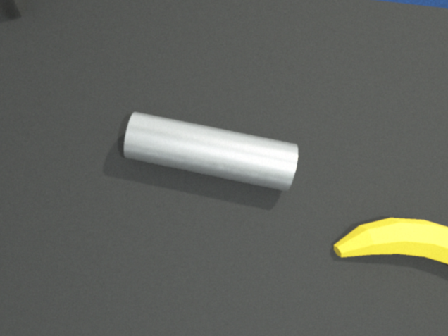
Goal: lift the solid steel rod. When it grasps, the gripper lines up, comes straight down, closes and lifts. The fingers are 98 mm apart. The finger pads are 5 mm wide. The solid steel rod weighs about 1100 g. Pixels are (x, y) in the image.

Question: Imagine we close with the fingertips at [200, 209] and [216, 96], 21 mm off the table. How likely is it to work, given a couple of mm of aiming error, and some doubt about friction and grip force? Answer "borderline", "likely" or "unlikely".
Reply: borderline
